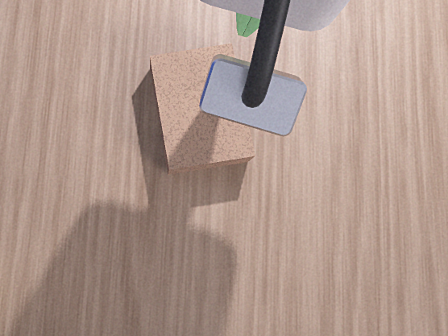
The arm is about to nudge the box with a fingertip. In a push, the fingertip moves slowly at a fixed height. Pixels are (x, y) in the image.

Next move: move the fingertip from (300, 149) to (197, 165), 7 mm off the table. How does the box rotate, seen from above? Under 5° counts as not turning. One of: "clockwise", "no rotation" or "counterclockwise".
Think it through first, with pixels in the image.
In the image, it goes mostly left.
The center of mass is at (199, 109).
The push's line passes below the center of mass.
Pushing left, below the center of mass, turns it clockwise.
Answer: clockwise
